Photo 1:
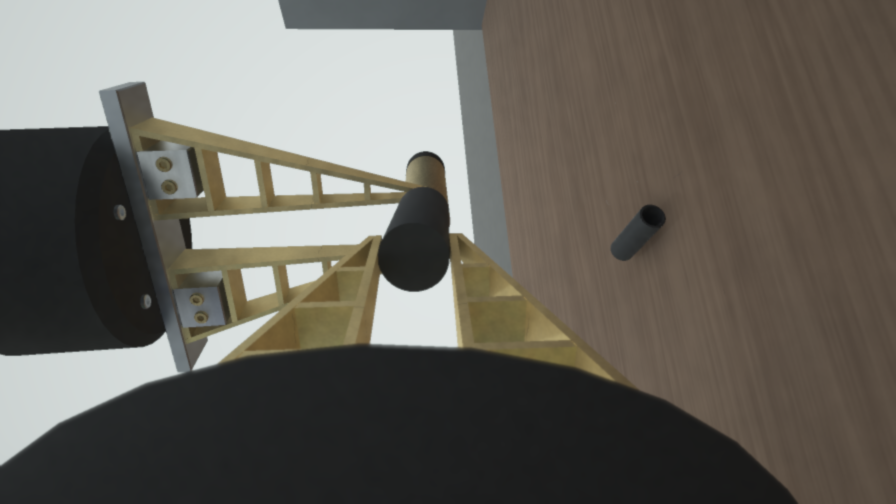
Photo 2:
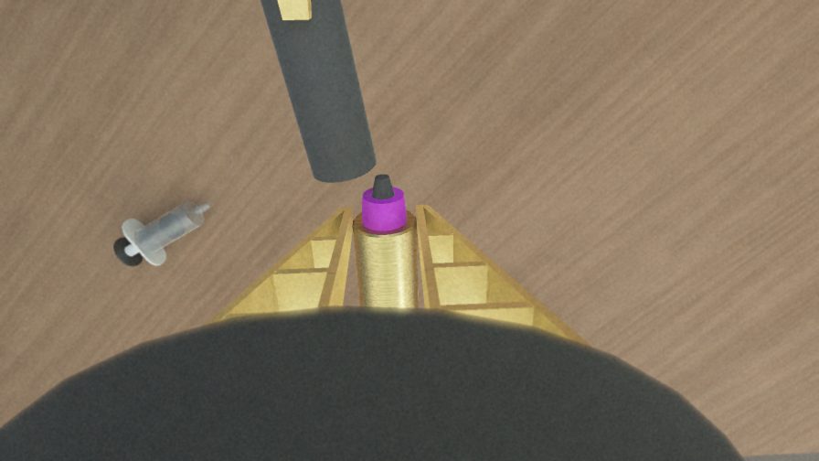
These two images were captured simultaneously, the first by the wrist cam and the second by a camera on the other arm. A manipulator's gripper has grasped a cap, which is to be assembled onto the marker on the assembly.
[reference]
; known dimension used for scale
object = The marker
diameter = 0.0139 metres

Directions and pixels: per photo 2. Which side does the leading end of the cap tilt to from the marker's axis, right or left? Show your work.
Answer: Leading end at [345, 168]
30 mm back along its center line: [317, 62]
If it were straight, that would be at [334, 59]
The difference has a component of 17.1 px left
At about 3.91 px/mm, that's 17.1 / 3.91 = 4.4 mm
Its tail end leans asin(4.4 / 30) = 8° that way, so its leading end points right
Final answer: right
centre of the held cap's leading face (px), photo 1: [423, 212]
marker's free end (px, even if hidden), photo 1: [425, 235]
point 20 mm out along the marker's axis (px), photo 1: [425, 258]
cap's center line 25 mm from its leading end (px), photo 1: [419, 229]
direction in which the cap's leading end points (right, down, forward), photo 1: [0.00, -0.28, 0.96]
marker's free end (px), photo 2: [382, 176]
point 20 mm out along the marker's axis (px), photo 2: [378, 109]
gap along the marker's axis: 3.3 mm
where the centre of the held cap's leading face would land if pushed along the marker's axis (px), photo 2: [346, 178]
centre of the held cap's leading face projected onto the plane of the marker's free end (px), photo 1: [423, 209]
